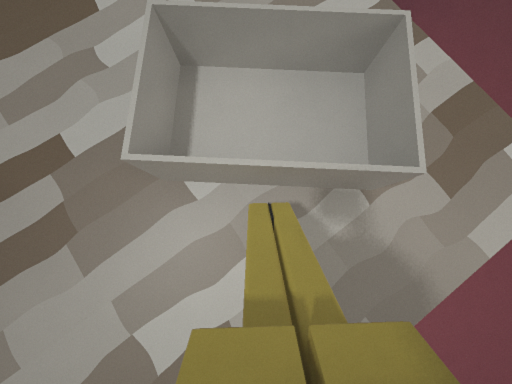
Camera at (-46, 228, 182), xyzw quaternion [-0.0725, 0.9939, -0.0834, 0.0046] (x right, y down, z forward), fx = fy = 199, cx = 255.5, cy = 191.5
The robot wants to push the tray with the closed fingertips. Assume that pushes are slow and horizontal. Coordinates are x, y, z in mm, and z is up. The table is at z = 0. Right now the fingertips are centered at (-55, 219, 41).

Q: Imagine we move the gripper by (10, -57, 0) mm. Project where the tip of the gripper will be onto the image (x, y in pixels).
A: (266, 138)

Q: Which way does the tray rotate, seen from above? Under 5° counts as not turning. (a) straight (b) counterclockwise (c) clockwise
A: a
